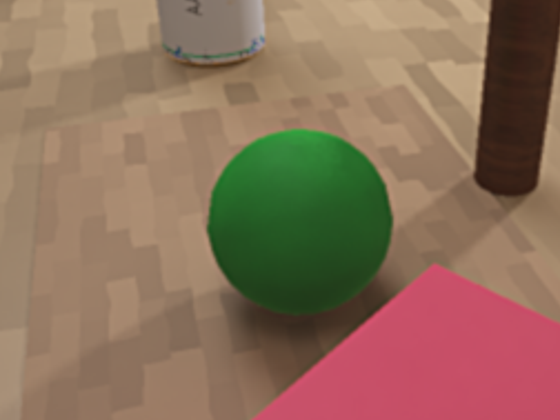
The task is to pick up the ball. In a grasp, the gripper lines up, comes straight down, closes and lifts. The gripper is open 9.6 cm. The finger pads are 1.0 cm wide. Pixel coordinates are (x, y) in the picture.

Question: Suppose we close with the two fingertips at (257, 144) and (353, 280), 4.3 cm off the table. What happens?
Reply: It's held firmly, and lifts cleanly.
